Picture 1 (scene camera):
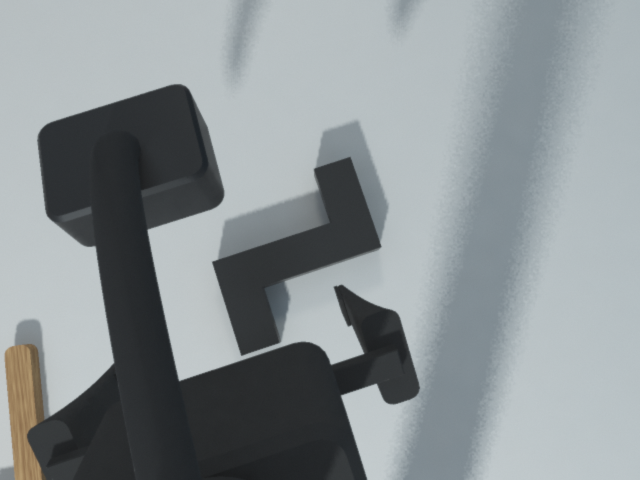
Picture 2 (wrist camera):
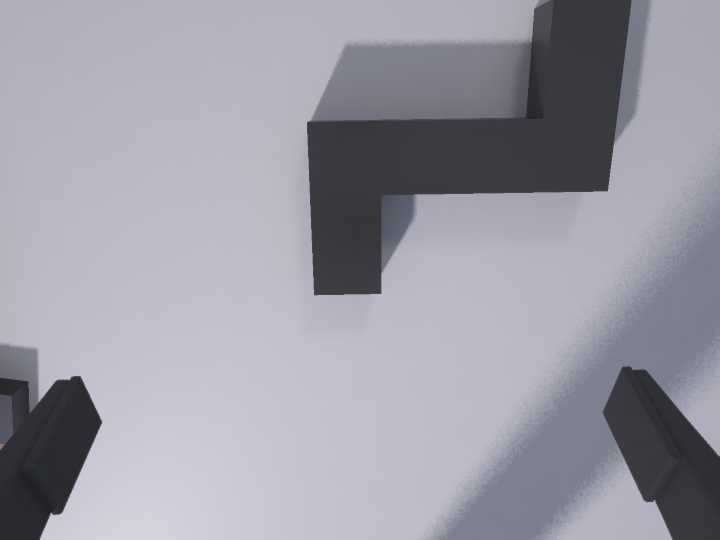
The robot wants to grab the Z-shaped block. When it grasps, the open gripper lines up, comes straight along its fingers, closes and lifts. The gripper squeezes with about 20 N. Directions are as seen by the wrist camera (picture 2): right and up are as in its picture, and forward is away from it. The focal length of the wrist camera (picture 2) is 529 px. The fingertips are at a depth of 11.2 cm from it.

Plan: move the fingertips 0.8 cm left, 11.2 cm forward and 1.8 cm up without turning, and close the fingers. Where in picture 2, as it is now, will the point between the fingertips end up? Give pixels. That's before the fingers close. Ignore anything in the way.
(339, 288)

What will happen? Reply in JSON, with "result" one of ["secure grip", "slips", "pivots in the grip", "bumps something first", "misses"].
{"result": "secure grip"}

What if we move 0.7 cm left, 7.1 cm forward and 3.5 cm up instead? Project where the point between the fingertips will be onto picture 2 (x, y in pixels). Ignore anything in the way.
(334, 244)

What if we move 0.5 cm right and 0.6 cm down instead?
(376, 421)
